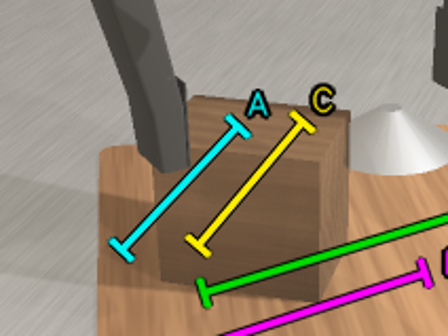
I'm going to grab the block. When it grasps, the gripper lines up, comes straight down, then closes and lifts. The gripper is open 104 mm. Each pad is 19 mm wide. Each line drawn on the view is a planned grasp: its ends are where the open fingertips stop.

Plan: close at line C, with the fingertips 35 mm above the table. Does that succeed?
Yes
